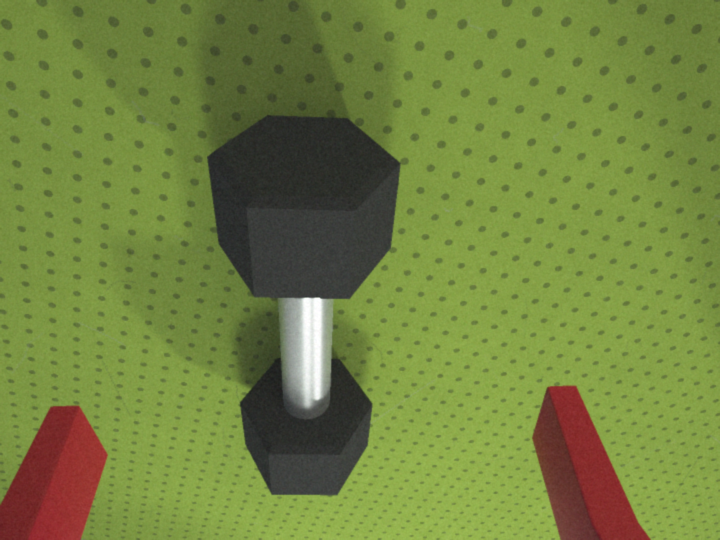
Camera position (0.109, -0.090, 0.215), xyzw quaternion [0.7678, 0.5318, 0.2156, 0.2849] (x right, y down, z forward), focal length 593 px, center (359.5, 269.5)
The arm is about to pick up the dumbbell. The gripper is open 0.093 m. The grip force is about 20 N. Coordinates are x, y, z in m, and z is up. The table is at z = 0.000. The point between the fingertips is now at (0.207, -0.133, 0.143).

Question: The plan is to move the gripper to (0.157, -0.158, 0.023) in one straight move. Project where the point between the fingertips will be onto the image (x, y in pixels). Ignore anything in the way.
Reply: (191, 29)

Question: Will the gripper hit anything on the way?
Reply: No
